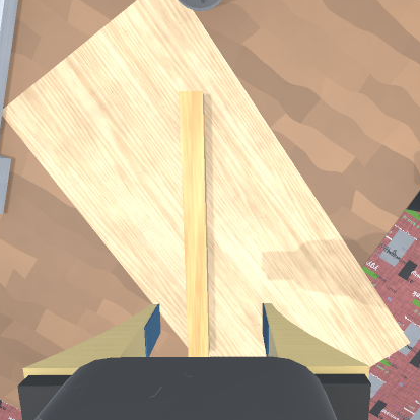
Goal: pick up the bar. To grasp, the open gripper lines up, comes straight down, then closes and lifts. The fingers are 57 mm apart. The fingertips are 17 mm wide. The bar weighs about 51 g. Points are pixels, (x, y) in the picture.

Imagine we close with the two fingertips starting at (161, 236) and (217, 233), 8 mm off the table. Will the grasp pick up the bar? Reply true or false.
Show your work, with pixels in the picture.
Way in: clear.
The fingers overlap it by 7 mm from their tips.
Width at the pads: 21 mm
Once gripped, the pads press on it head-on.
Weight: about 51 g
Center of mass: (195, 233), 1 mm horizontally from the middle of where it's gripped
The pads can hold that.
Answer: true
